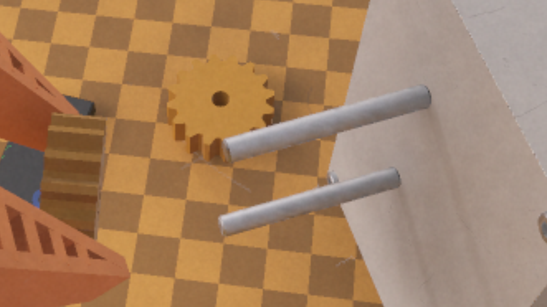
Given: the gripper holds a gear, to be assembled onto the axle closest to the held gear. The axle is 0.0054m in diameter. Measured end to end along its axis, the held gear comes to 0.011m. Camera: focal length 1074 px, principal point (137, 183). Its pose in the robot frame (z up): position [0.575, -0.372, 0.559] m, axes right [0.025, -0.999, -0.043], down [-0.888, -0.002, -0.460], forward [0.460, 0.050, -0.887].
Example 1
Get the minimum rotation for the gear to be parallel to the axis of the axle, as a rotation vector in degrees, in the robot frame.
[-5, -2, 21]
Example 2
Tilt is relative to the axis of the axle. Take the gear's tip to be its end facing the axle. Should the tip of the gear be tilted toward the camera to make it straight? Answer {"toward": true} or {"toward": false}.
{"toward": false}
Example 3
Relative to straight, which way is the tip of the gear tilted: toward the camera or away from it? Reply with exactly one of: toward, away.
toward
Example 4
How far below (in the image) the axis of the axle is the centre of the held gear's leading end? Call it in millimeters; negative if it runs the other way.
2.6
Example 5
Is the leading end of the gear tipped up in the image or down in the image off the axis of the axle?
Down
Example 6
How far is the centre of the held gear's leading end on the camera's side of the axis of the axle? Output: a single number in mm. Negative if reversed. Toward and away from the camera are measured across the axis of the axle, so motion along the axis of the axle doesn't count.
1.2
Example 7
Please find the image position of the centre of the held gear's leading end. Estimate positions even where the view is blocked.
(99, 199)
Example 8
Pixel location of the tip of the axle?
(225, 151)
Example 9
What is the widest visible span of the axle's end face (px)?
20
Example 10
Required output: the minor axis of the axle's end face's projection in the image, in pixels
4
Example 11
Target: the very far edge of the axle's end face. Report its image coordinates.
(223, 152)
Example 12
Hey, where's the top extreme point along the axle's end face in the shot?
(222, 141)
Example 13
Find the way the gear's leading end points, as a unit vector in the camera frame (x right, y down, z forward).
[1.00, 0.09, 0.01]
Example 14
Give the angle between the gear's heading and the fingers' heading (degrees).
52
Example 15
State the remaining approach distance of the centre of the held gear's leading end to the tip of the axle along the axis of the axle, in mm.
28.5 mm
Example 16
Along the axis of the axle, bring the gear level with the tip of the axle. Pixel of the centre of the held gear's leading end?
(229, 163)
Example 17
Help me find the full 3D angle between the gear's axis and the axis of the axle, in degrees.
21
